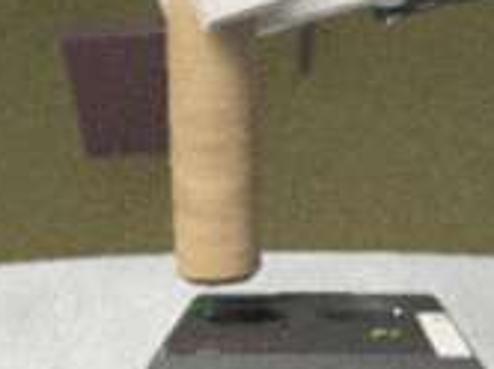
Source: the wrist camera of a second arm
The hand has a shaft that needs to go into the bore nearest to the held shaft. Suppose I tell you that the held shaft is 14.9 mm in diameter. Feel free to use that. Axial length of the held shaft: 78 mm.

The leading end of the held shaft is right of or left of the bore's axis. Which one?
left
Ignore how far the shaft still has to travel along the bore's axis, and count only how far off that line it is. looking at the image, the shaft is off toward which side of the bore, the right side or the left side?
the left side
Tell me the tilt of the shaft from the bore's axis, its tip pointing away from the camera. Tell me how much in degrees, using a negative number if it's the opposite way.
0
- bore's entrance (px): [248, 310]
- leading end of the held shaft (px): [219, 279]
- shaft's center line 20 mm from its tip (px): [215, 166]
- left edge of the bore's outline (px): [206, 312]
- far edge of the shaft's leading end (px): [220, 273]
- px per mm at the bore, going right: 5.5
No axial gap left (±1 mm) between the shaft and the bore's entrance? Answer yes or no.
no
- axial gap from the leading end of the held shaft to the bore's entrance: 6.3 mm
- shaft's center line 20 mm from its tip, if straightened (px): [215, 166]
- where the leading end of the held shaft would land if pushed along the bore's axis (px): [221, 313]
